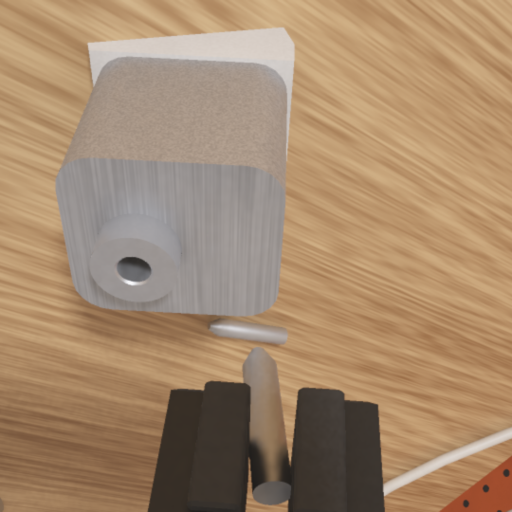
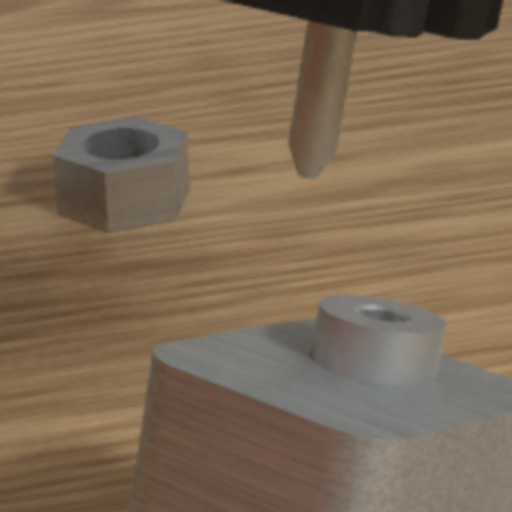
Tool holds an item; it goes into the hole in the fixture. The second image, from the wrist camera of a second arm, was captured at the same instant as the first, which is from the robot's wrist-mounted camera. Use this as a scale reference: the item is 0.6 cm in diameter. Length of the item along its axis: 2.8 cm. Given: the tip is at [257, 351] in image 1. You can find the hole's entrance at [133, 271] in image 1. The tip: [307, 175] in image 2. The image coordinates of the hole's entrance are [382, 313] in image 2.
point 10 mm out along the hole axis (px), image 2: [396, 241]
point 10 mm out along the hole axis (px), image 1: [124, 307]
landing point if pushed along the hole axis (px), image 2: [279, 338]
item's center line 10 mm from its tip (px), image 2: [320, 95]
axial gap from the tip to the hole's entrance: 21 mm
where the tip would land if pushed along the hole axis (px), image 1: [261, 271]
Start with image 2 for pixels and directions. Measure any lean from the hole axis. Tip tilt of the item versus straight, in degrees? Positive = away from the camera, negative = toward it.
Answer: +8°
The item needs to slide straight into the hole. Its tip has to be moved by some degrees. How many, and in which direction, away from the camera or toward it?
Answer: 8 degrees, toward the camera.
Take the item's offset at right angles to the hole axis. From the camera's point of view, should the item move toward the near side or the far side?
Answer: Toward the far side.
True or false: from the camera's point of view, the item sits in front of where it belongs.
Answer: True
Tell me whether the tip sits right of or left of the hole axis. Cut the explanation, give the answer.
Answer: left
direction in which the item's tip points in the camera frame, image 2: [-0.13, 0.85, 0.51]
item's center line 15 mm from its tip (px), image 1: [265, 419]
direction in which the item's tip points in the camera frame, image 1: [-0.07, -0.62, 0.78]
